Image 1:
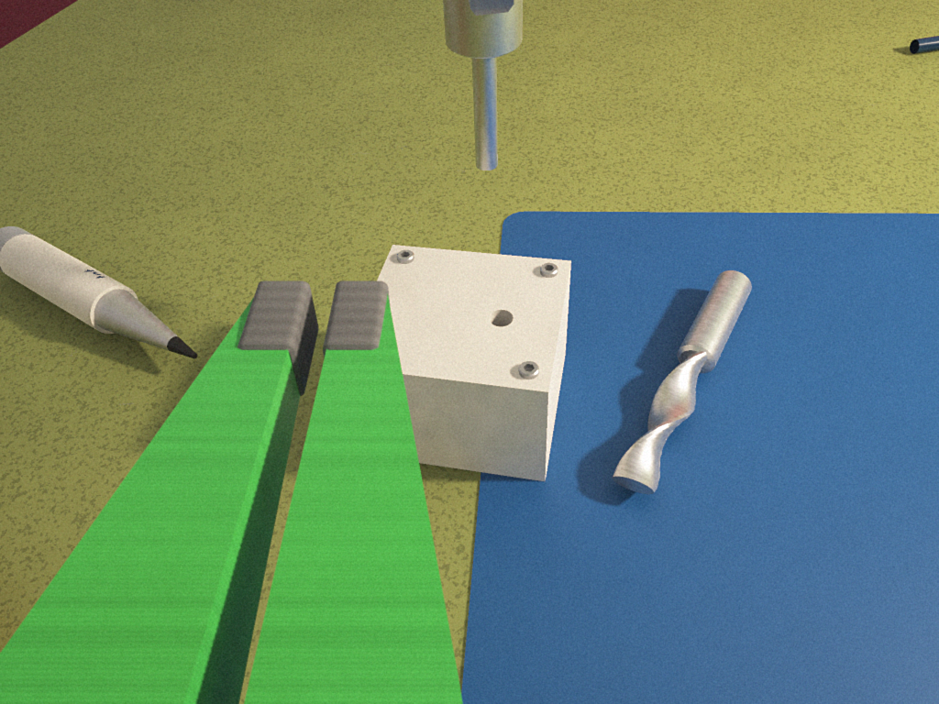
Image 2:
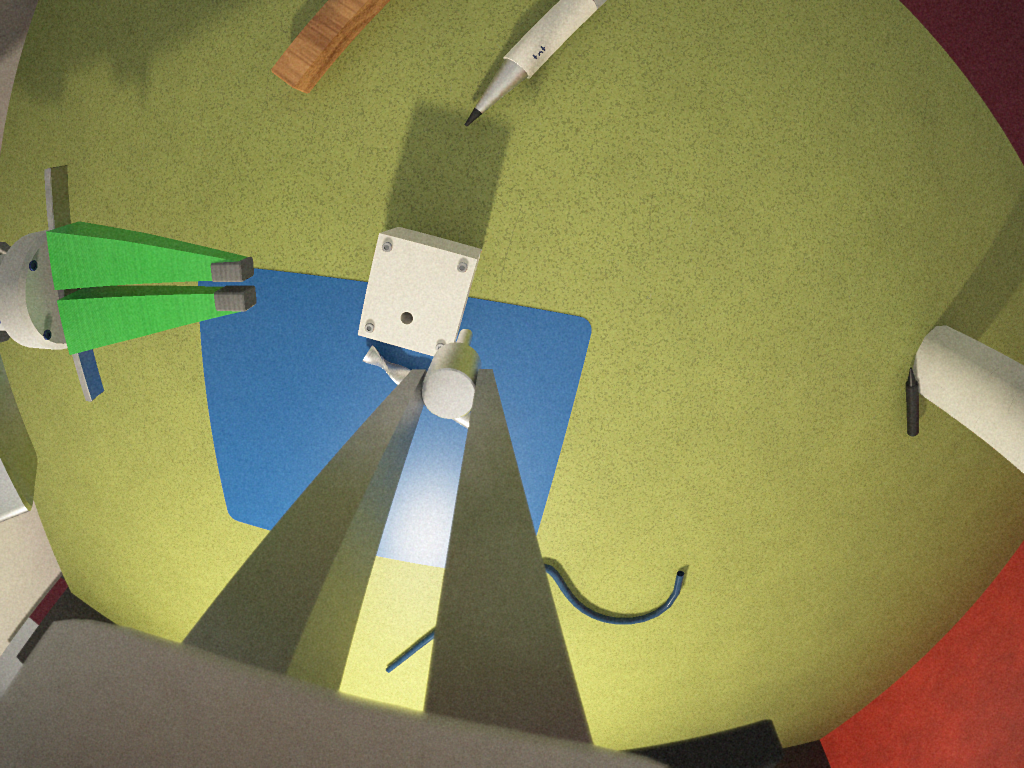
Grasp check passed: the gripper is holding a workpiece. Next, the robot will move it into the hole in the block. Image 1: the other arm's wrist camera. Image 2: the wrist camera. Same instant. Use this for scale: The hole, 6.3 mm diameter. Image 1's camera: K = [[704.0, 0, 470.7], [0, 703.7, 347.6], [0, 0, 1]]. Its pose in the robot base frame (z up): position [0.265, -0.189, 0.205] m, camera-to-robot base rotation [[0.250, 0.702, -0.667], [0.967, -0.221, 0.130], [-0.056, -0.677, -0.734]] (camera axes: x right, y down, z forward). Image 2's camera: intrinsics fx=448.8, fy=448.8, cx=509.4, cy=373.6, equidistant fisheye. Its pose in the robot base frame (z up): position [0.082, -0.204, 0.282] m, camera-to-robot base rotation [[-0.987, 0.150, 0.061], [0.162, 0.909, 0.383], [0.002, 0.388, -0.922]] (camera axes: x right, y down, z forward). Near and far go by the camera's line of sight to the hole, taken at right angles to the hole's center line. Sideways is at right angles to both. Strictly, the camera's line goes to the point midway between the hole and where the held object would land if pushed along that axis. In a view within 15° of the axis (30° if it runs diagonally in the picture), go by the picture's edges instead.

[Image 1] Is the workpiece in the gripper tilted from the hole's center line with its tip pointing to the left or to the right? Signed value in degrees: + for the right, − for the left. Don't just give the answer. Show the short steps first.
Tip at (486, 164)
30 mm back along its center line: (484, 52)
If it were straight, that would be at (481, 51)
The difference has a component of 2.4 px to the right
At about 4.33 px/mm, that's 2.4 / 4.33 = 0.6 mm
Its rear end leans asin(0.6 / 30) = 1° that way, so its tip points to the left
Answer: -1

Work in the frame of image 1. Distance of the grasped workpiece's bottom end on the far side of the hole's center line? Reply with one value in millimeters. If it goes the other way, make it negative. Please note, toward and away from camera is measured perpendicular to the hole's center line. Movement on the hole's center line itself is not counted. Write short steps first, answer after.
Image 1: tip at (486, 164), hole at (501, 318)
Image 2: tip at (466, 335), hole at (406, 318)
Let g be the gap along the axis, d the offset away from image 1's camera, and s the offset to the right in image 1
s ≈ -2.1 mm
In image 1 it looks 40.5 mm out along the axis: 0.71 g + 0.71 d + 0.01 s = 40.5
In image 2 it looks -9.7 mm out along the axis: 0.35 g - 0.55 d + 0.76 s = -9.7
Solving: g = 25.9 mm, d = 31.2 mm
Answer: 31.2

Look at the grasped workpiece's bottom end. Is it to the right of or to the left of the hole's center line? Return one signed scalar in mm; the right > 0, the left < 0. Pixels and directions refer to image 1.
-2.1
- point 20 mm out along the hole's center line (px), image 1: (499, 258)
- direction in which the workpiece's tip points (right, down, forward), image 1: [0.04, 0.67, 0.74]
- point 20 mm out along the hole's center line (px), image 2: (397, 330)
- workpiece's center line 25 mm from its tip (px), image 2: (459, 357)
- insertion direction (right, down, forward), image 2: [0.00, -0.39, 0.92]
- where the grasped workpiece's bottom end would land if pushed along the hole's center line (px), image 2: (471, 318)
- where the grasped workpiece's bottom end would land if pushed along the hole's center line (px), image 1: (490, 242)

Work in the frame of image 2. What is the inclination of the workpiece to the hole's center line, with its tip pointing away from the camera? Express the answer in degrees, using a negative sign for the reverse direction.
-1

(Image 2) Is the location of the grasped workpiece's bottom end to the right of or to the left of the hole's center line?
right

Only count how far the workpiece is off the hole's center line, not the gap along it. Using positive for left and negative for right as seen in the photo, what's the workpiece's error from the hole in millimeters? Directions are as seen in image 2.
-27.3 mm
